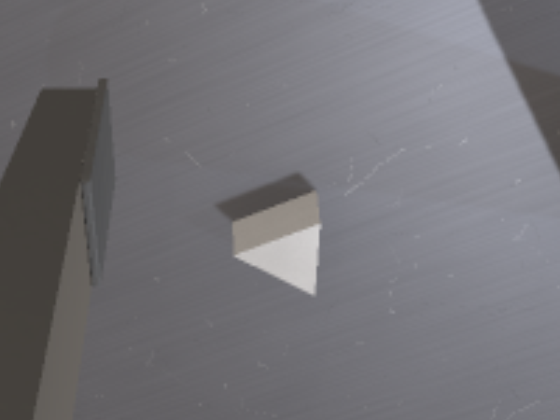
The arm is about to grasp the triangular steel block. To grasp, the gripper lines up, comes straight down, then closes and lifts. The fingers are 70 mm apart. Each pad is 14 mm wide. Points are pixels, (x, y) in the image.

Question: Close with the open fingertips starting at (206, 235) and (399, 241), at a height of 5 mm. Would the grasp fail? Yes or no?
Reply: No
